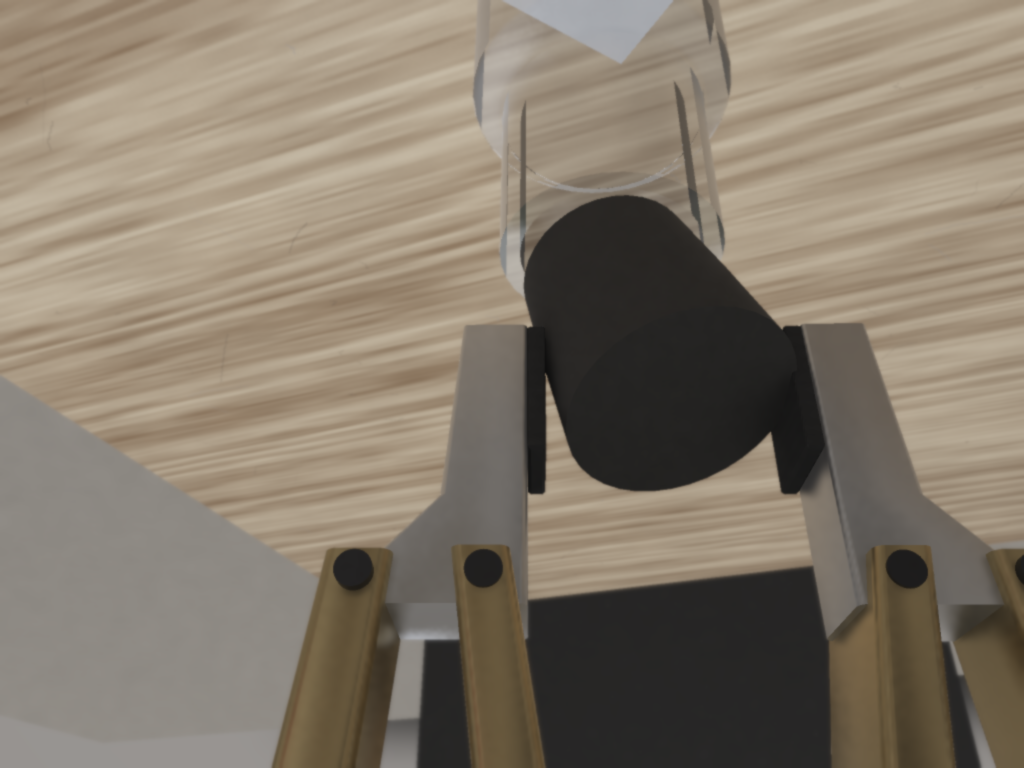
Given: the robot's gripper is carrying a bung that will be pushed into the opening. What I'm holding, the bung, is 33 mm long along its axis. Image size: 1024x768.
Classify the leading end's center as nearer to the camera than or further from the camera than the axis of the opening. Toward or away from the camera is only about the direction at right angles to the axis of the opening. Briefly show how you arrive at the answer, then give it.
Leading end at (608, 274), opening at (611, 254)
Gap along the axis ≈ 8.1 mm
Pushed straight in, it lands at (605, 235)
Its miss has a component of 18.7 px nearer to the camera
Scale that way ≈ 3.98 px/mm
Offset = 18.7 / 3.98 = 4.7 mm
Final answer: nearer
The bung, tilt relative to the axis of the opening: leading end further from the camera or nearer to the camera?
further
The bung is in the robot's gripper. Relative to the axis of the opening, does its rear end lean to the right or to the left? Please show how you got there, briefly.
Leading end at (608, 274)
30 mm back along its center line: (675, 393)
If it were straight, that would be at (618, 436)
The difference has a component of 58.4 px to the right
At about 7.26 px/mm, that's 58.4 / 7.26 = 8.0 mm
Its rear end leans asin(8.0 / 30) = 15° that way, so its leading end points to the left
Final answer: right
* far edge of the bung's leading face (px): (618, 339)
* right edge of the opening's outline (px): (703, 246)
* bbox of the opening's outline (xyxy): [520, 188, 703, 309]
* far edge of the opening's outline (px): (614, 309)
